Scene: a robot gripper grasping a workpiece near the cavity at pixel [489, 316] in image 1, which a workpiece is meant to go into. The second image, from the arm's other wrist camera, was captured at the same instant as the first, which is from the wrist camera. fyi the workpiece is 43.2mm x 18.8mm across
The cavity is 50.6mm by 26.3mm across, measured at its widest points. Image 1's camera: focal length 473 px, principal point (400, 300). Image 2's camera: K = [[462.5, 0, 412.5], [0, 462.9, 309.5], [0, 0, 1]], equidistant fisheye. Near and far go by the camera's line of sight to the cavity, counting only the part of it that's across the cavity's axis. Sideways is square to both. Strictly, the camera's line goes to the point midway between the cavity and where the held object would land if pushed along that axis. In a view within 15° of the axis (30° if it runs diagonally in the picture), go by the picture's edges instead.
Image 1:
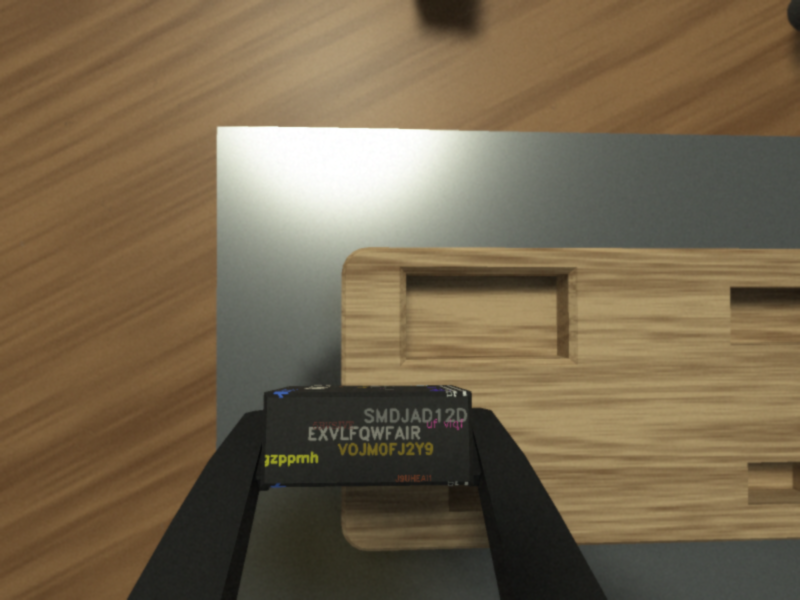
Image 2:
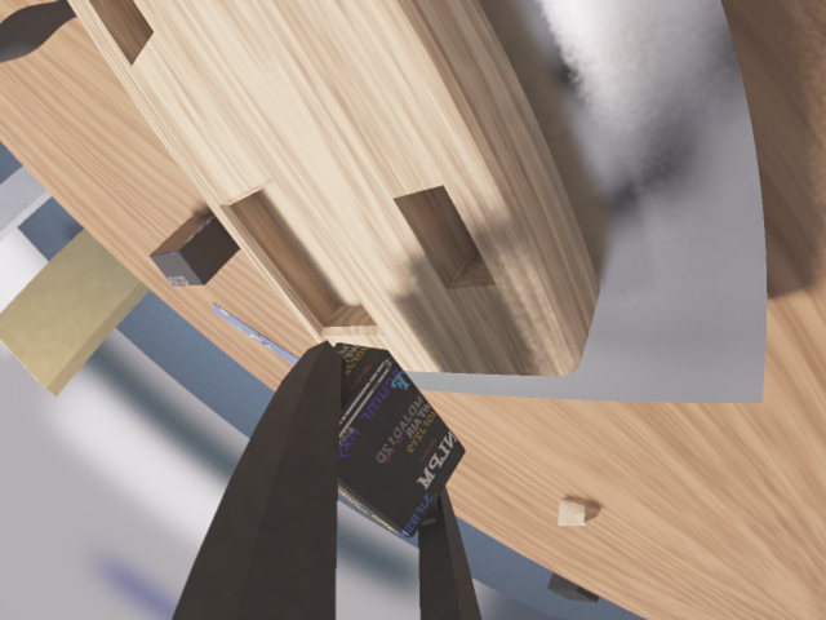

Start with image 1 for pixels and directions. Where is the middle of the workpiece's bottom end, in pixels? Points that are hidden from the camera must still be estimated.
(371, 421)

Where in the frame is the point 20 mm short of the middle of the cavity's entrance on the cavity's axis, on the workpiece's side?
(507, 318)

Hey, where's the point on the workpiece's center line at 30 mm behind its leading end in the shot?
(368, 438)

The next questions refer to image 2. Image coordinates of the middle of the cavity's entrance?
(298, 269)

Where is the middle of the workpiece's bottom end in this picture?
(406, 397)

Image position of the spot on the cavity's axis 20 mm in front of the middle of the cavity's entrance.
(255, 318)

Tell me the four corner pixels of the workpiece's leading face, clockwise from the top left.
(343, 342), (387, 349), (463, 446), (420, 433)

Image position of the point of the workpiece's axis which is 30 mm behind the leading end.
(341, 491)

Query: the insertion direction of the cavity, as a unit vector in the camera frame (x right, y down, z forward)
[0.44, -0.69, 0.57]

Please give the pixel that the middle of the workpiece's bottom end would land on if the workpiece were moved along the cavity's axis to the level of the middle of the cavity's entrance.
(431, 354)

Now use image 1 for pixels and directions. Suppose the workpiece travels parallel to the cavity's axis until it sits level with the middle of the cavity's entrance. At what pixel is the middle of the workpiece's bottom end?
(372, 408)

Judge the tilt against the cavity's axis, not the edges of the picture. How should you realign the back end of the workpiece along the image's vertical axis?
Tilt it down

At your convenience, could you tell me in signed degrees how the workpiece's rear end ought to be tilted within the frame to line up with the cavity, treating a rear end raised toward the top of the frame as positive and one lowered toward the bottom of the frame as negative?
-7°

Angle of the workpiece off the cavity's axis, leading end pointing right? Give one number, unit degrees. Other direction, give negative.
1

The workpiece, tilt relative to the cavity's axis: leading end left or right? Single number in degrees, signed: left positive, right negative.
-1

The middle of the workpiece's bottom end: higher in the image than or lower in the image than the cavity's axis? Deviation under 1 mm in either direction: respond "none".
Lower

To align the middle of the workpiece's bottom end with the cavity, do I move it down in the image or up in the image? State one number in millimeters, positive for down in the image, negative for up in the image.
-27.5

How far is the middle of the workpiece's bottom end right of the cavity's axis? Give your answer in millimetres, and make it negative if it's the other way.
-35.5
